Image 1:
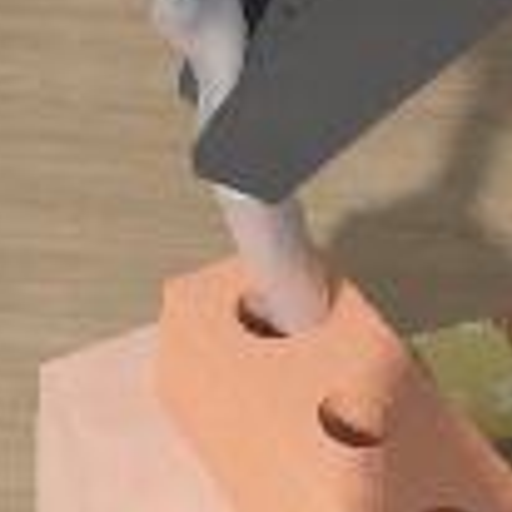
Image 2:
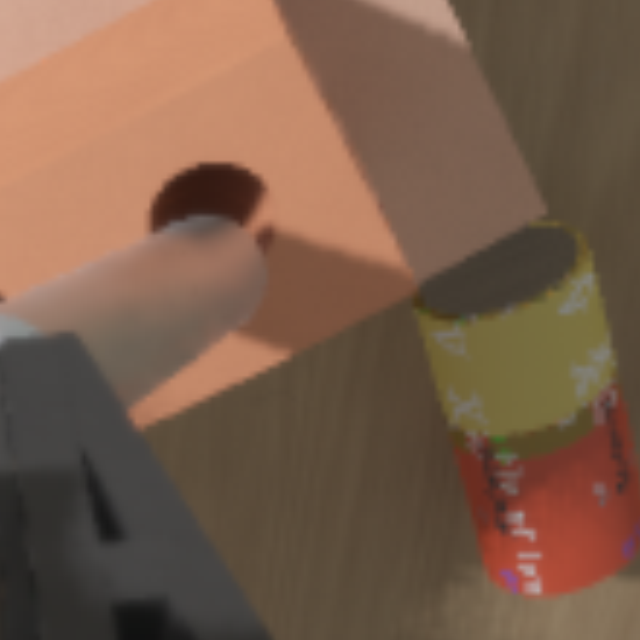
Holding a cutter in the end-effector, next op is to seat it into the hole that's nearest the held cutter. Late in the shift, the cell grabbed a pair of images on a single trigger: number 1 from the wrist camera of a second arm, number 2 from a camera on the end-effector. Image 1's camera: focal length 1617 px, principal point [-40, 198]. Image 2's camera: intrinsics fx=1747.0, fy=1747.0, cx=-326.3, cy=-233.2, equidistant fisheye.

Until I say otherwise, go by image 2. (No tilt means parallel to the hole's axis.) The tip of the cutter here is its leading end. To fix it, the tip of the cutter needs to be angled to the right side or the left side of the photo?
It needs to be angled to the left side.
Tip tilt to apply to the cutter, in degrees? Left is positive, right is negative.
+16°
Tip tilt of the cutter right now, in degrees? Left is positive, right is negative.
-16°
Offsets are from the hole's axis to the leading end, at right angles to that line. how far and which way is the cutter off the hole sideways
1.1 mm left
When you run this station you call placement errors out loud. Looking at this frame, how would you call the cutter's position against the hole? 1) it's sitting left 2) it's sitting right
1
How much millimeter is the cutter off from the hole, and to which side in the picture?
1.1 mm to the left
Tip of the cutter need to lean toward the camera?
Yes
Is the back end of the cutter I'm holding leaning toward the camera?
Yes.
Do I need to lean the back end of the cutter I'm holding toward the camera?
No.
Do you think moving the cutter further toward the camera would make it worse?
No
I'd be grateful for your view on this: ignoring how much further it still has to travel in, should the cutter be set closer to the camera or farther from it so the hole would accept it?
closer
